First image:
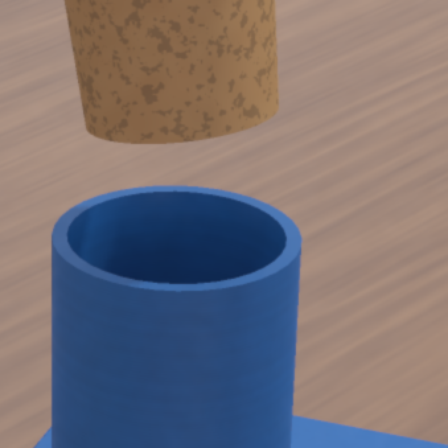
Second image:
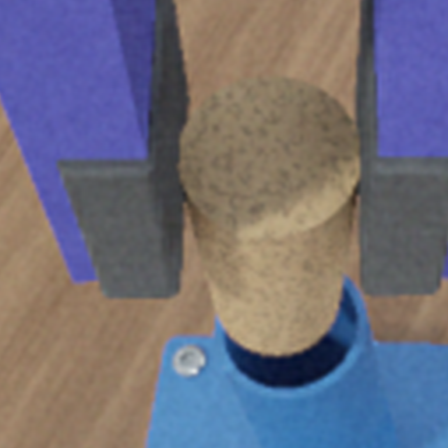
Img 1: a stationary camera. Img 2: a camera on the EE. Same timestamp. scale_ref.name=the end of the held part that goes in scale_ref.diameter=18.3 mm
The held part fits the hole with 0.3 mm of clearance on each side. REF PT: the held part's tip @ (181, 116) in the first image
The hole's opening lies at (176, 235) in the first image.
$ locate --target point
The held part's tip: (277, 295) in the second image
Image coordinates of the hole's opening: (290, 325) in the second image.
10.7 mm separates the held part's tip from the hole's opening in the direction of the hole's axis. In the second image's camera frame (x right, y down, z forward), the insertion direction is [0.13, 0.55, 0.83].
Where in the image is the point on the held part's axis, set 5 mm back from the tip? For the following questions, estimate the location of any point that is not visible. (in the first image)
(176, 58)
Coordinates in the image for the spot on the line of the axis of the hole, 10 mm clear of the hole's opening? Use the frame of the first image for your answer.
(179, 128)
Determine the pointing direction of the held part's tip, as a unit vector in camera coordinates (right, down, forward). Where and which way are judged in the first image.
[0.12, 0.93, 0.35]
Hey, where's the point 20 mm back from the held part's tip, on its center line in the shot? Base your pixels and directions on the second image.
(273, 227)
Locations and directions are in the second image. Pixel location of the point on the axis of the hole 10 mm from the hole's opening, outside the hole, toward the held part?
(278, 291)
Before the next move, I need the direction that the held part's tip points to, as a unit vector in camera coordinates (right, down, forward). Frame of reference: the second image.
[-0.02, 0.48, 0.88]
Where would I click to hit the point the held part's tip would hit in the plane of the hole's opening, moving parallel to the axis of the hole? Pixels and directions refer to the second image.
(290, 332)
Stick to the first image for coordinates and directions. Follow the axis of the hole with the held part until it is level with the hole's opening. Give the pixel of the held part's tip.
(178, 231)
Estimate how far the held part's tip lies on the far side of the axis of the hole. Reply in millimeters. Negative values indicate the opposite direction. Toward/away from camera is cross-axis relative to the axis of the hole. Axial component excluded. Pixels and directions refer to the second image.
-1
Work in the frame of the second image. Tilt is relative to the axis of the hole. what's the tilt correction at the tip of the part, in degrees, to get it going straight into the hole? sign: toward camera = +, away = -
+8°
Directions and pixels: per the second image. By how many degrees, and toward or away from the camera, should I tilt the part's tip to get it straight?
8 degrees, toward the camera.
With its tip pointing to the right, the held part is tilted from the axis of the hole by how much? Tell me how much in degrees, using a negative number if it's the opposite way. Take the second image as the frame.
-7
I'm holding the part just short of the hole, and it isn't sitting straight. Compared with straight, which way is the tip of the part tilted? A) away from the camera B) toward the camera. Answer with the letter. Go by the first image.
B
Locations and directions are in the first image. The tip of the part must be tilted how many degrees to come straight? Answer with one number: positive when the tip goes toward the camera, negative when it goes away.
-7°
